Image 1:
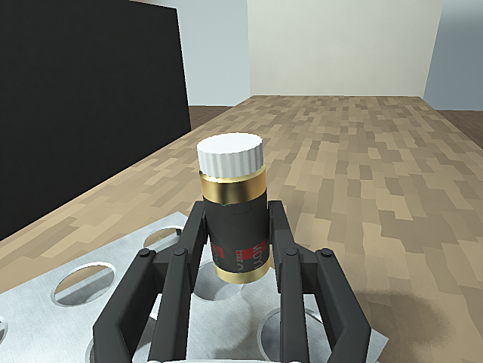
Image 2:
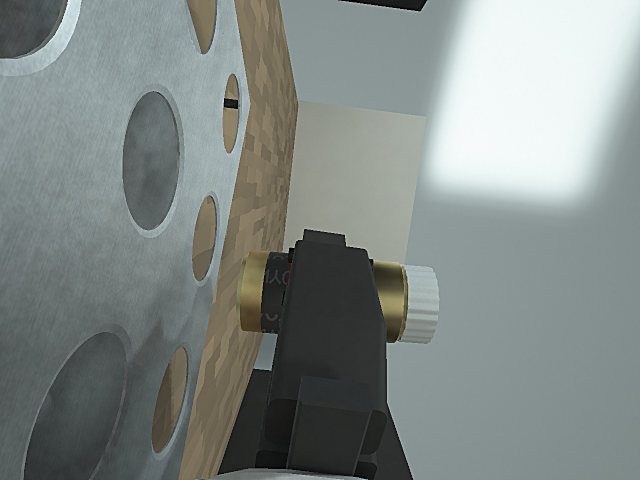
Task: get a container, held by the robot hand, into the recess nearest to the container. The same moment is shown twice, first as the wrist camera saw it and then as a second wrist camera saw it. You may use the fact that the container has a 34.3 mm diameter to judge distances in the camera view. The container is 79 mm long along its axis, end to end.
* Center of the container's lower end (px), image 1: [242, 265]
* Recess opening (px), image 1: [217, 278]
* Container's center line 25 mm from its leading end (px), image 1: [238, 231]
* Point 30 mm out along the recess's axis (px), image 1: [213, 241]
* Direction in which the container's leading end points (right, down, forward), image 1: [0.08, 0.90, 0.43]
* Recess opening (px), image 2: [207, 238]
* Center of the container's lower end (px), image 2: [243, 289]
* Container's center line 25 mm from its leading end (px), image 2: [302, 294]
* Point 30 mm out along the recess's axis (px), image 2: [277, 246]
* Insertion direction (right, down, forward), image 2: [-0.99, -0.12, -0.03]
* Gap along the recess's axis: 18 mm
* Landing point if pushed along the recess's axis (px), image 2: [201, 284]
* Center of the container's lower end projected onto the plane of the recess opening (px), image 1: [243, 287]
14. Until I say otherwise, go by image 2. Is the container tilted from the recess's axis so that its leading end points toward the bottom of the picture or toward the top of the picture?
Down
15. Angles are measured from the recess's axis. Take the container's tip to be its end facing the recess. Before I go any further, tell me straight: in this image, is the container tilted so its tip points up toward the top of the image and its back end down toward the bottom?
No
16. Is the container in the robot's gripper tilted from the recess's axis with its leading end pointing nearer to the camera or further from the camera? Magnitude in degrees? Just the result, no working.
1° further
